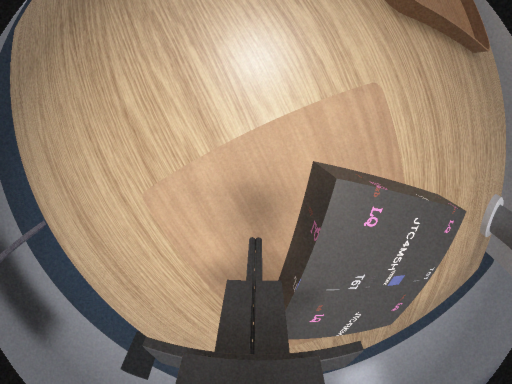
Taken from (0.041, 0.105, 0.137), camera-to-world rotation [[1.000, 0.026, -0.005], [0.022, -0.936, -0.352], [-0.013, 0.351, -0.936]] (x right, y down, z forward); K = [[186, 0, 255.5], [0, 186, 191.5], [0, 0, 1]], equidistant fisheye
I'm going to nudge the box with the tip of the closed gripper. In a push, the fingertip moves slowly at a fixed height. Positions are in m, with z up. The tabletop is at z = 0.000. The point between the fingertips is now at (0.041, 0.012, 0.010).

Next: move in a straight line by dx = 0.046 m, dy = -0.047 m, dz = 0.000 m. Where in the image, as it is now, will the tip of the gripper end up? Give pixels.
(300, 279)

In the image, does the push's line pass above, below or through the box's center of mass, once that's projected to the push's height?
Below it

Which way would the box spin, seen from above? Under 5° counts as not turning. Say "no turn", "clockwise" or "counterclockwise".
counterclockwise
